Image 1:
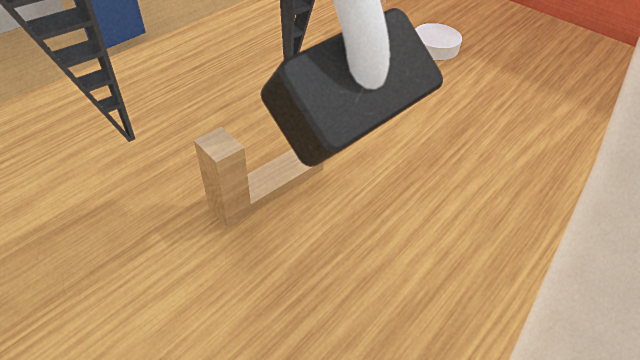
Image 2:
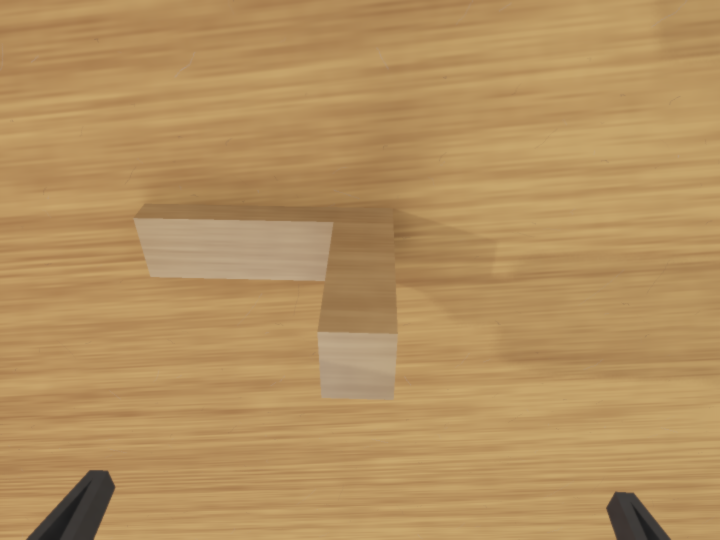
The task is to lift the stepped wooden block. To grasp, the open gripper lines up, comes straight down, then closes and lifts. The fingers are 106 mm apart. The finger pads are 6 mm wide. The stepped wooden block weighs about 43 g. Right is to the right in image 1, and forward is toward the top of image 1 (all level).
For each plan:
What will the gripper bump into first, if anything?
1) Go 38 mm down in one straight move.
Nothing
